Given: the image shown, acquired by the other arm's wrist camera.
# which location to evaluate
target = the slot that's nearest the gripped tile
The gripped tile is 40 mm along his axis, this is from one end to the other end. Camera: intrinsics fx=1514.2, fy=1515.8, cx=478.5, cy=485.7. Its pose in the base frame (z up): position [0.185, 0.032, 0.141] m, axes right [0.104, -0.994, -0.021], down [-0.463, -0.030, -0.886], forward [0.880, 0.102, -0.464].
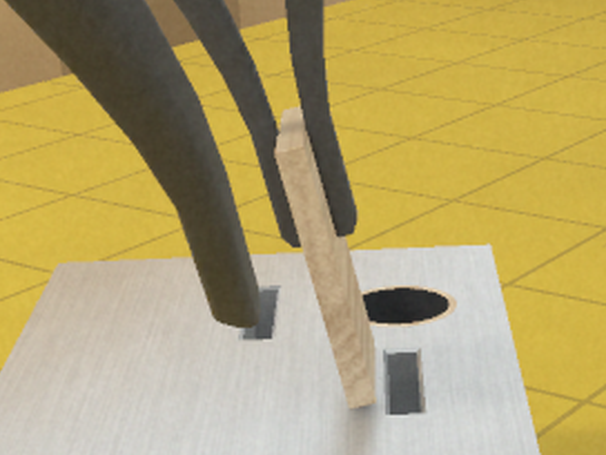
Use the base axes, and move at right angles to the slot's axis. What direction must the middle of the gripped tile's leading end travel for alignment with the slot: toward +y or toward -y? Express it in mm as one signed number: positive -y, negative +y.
6.5

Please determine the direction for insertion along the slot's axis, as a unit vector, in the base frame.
[0.00, 0.00, -1.00]

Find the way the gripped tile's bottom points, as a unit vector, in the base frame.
[0.03, -0.20, -0.98]

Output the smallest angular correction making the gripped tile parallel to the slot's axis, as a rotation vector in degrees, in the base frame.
[11, 2, 0]

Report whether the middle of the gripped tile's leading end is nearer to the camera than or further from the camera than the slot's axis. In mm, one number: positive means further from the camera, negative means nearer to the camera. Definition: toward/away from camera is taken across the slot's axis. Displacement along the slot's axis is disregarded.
0.8

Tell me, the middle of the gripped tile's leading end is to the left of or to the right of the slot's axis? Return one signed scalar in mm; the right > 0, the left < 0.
-6.4

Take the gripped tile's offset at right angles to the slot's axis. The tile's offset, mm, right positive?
-6.4 mm

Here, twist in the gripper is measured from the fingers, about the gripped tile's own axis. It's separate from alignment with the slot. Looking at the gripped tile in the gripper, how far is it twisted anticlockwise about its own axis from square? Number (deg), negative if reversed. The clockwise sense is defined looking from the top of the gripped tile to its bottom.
0.0

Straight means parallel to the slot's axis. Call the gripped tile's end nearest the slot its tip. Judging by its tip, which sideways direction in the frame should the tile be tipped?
Left

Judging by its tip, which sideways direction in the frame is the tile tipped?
Right

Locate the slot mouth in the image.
(403, 379)

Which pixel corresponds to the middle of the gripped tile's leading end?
(362, 374)

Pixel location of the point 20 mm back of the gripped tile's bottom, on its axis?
(329, 257)

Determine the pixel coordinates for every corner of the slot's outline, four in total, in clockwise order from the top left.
(386, 350), (416, 348), (422, 411), (389, 413)

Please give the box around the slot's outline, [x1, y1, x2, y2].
[386, 348, 422, 413]

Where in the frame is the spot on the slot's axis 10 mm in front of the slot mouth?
(401, 320)

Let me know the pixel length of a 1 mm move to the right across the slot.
6.3

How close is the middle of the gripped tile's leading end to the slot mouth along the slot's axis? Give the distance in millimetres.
0.8 mm

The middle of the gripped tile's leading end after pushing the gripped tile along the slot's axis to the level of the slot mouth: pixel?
(363, 379)

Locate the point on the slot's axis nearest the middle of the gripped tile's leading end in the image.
(403, 375)
